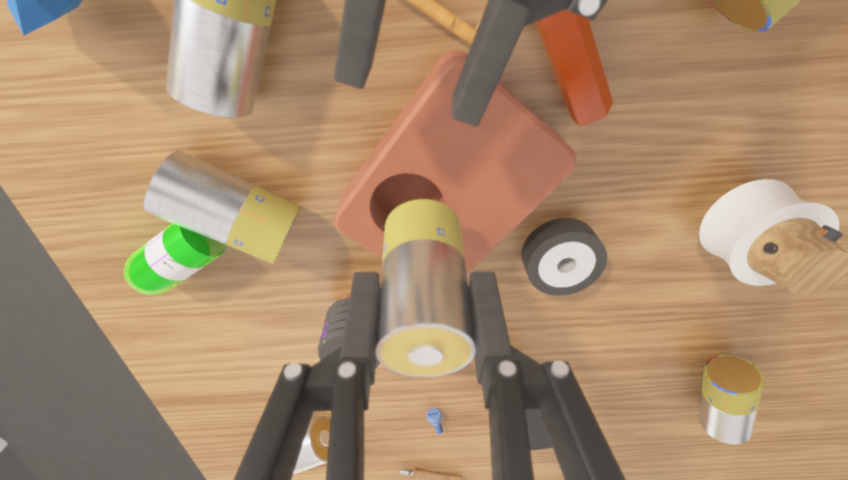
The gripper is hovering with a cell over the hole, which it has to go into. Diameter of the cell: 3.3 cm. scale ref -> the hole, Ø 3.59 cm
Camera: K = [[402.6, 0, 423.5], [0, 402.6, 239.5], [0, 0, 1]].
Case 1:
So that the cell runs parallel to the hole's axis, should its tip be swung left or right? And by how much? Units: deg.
0 degrees

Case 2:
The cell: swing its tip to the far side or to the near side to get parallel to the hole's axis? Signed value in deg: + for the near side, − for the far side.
-11
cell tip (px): (423,228)
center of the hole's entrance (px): (407,208)
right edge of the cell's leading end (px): (460,228)
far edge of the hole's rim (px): (407,239)
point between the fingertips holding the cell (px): (424,287)
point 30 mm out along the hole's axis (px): (406,243)
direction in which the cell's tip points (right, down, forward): [-0.02, -0.69, 0.72]

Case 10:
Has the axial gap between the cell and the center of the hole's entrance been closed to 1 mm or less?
no
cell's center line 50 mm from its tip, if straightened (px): (425,306)
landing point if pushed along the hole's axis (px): (422,208)
